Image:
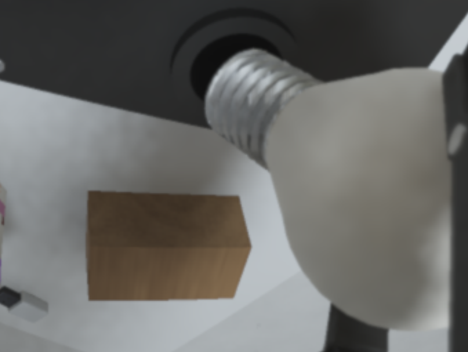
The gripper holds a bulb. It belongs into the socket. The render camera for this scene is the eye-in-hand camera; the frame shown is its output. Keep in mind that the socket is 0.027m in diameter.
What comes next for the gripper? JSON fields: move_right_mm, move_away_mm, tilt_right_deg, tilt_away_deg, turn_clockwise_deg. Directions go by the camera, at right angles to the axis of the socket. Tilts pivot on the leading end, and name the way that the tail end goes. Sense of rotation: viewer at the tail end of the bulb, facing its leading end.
{"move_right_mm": -0.1, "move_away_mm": 1.0, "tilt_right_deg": -29, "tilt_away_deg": 5, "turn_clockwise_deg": 0}
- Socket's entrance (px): (237, 73)
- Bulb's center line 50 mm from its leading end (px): (382, 181)
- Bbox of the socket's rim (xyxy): [189, 33, 283, 109]
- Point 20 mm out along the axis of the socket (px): (249, 121)
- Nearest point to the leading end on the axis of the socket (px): (242, 96)
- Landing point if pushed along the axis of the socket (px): (236, 70)
